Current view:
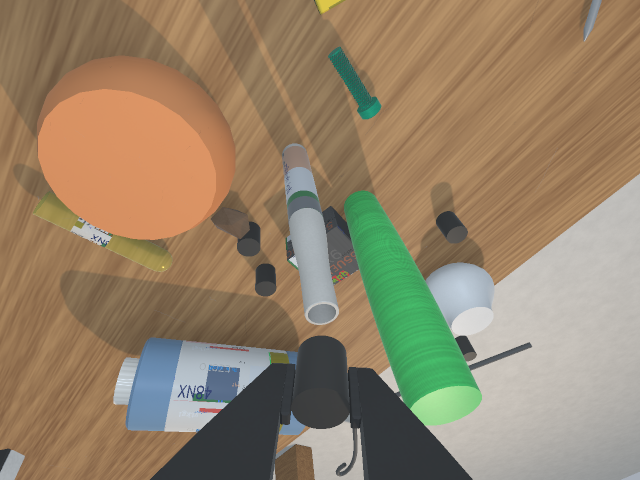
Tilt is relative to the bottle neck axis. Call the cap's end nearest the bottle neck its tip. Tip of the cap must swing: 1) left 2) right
1

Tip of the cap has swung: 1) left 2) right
2

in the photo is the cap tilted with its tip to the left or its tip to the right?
right

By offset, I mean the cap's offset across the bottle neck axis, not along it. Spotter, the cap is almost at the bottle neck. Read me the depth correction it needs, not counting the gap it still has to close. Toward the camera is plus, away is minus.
+5 mm

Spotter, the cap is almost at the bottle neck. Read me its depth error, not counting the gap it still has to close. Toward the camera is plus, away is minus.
-5 mm

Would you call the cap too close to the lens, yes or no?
No

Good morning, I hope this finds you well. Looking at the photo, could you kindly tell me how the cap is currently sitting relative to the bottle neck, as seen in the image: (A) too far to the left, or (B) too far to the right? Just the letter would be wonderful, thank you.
A

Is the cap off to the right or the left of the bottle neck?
It's off to the left.

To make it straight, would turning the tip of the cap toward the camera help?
Yes

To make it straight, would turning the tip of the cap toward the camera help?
Yes

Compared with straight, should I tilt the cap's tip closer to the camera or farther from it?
Closer to the camera.
